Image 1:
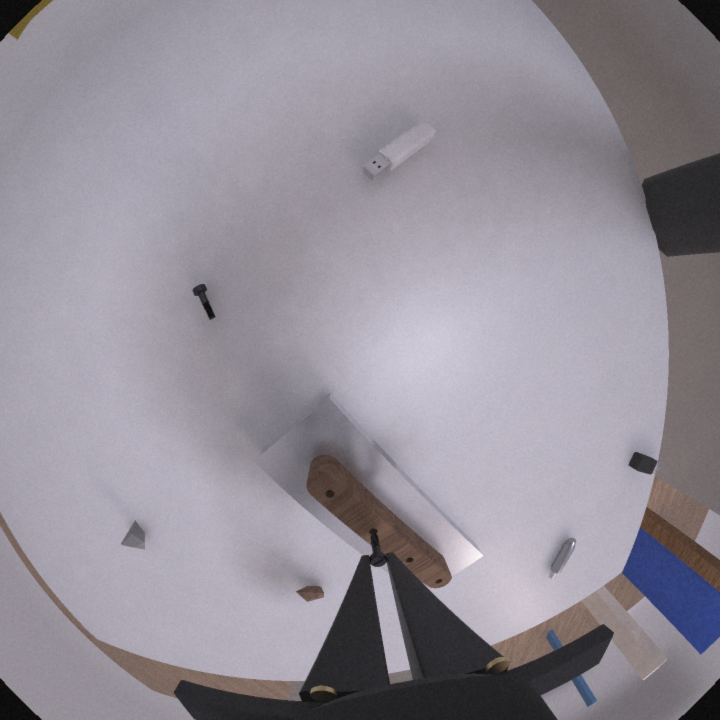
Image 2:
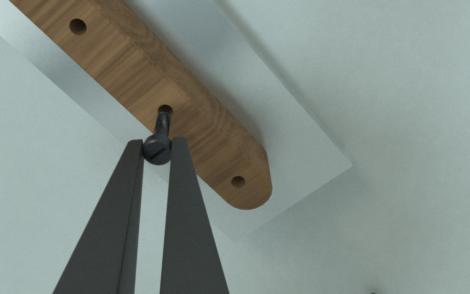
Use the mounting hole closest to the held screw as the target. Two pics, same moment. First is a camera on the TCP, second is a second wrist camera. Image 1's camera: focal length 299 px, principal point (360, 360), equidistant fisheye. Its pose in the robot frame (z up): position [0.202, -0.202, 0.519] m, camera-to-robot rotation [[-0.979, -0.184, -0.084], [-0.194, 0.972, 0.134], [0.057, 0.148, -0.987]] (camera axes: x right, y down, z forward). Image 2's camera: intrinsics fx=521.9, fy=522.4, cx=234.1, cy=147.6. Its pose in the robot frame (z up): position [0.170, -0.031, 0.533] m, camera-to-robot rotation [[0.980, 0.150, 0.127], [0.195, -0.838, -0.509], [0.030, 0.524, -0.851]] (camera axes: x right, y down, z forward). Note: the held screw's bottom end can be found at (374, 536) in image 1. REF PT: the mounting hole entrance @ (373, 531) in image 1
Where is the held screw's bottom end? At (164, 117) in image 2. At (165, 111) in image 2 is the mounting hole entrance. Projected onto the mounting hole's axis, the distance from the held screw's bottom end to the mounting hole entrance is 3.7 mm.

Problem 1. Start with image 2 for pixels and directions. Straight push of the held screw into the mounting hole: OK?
Yes. It's lined up and straight, so slide it straight in.
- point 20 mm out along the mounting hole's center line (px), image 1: (377, 558)
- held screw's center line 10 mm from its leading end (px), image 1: (376, 549)
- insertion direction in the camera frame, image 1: [-0.06, -0.15, 0.99]
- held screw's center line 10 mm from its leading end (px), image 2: (160, 135)
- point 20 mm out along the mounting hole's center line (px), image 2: (158, 148)
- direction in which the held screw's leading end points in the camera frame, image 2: [-0.02, -0.53, 0.85]
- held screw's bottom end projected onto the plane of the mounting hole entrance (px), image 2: (165, 111)
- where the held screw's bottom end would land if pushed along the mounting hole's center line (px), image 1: (373, 531)
